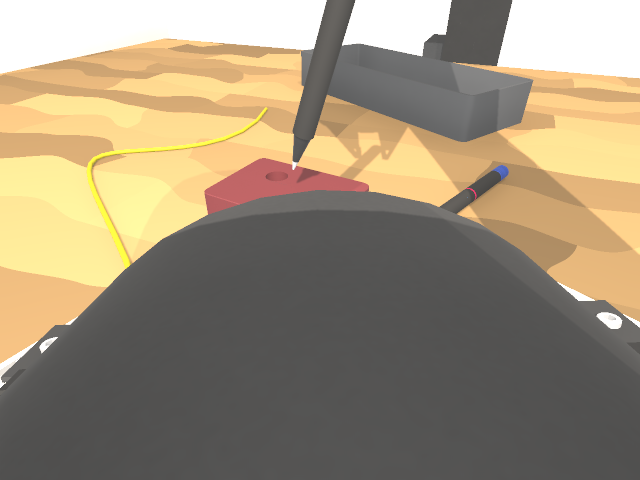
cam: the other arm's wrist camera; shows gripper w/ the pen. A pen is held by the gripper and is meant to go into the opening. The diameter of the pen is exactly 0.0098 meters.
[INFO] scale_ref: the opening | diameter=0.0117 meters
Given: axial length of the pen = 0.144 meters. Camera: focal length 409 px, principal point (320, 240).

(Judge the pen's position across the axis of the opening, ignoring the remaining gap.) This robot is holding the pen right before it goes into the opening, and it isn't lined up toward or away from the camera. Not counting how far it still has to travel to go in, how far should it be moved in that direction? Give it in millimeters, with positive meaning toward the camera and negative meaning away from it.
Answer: -18.0 mm
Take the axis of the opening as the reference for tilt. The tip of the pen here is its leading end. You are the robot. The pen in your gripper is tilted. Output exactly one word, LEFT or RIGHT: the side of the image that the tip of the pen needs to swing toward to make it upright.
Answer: RIGHT
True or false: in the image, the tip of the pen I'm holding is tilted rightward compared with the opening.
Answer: False
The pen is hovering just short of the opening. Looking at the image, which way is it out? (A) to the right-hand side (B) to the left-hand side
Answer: A
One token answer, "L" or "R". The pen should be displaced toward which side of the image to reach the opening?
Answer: L
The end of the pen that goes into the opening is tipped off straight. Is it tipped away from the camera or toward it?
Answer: away
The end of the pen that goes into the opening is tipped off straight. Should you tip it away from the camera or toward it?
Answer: toward
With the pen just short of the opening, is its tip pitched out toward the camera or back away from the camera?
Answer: Back away from the camera
